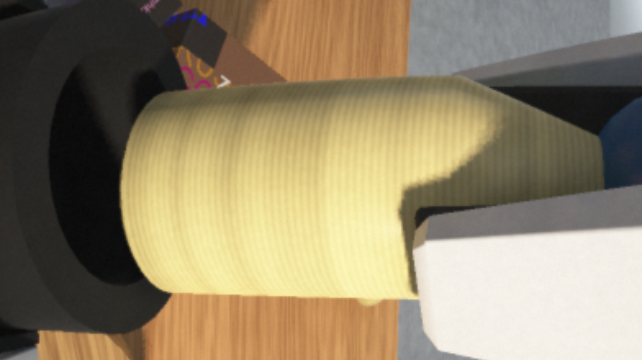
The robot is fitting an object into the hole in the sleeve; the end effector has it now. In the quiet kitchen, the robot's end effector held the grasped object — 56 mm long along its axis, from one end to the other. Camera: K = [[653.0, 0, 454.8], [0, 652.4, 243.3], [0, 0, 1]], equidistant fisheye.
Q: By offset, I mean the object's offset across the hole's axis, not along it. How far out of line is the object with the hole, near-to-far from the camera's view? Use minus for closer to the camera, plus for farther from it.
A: +5.9 mm

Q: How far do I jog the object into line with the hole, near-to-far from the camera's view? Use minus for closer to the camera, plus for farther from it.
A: -5.9 mm

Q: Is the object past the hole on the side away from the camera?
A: Yes

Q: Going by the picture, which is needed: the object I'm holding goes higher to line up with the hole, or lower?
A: higher
